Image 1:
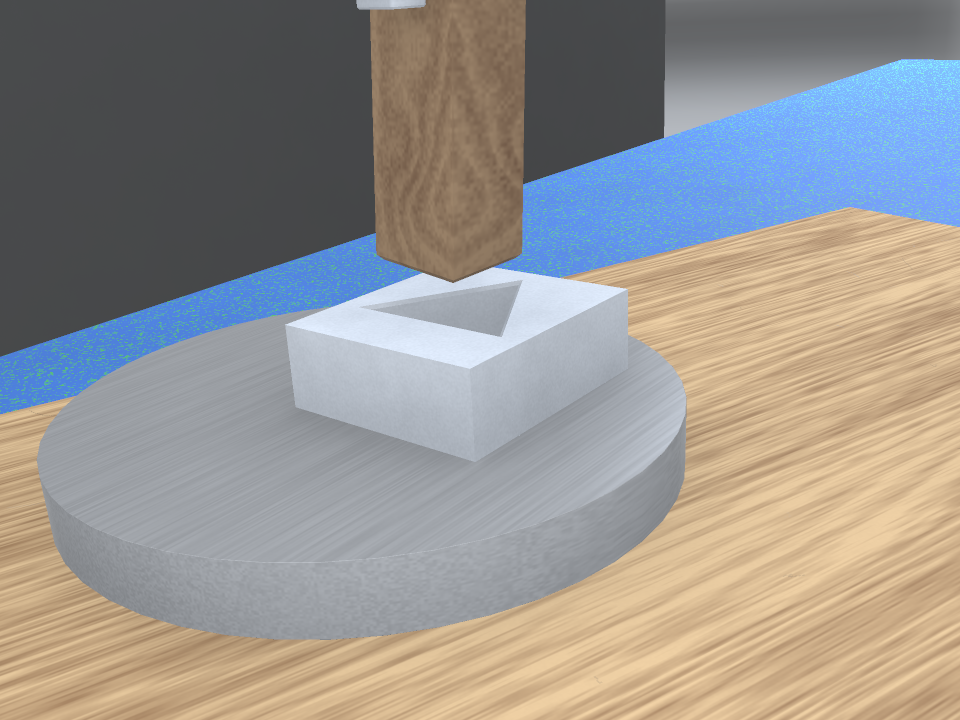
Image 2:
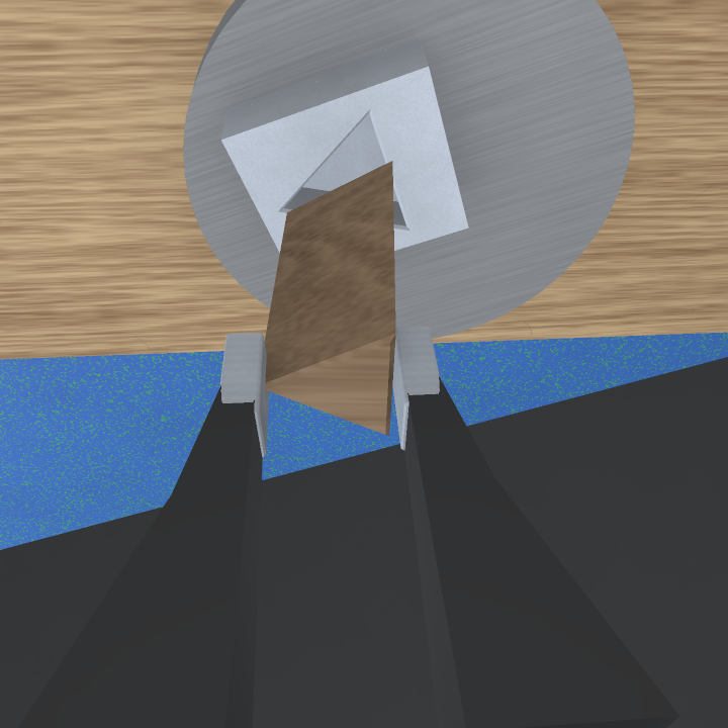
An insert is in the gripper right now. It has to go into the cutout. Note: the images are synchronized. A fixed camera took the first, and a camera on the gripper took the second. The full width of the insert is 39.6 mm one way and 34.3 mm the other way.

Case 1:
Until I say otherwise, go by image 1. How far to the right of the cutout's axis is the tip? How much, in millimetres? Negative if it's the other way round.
-1.9
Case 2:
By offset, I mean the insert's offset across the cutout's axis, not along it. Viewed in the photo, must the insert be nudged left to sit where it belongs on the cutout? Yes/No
No
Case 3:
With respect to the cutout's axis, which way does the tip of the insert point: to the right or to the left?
left
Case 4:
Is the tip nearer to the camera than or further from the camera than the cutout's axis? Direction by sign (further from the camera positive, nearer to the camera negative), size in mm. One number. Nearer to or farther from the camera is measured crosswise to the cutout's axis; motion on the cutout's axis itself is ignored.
2.7
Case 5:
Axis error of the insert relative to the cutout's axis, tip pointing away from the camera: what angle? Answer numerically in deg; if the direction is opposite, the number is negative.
-4
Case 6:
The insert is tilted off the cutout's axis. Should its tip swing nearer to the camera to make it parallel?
no
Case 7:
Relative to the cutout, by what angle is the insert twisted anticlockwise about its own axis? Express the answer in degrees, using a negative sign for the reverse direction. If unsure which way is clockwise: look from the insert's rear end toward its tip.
-18
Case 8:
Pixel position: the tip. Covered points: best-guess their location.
[450, 266]
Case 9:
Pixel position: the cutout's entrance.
[460, 306]
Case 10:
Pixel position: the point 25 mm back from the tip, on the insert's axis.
[450, 169]
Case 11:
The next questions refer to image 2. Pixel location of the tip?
[355, 211]
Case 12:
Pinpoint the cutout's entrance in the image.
[353, 186]
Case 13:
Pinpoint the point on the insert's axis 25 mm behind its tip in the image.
[353, 258]
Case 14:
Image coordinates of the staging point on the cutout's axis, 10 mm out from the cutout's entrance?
[355, 202]
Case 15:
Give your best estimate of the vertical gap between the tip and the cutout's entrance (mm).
10.3
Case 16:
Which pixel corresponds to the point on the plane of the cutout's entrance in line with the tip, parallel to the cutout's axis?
[354, 195]
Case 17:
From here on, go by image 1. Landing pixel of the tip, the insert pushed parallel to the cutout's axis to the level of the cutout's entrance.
[453, 303]
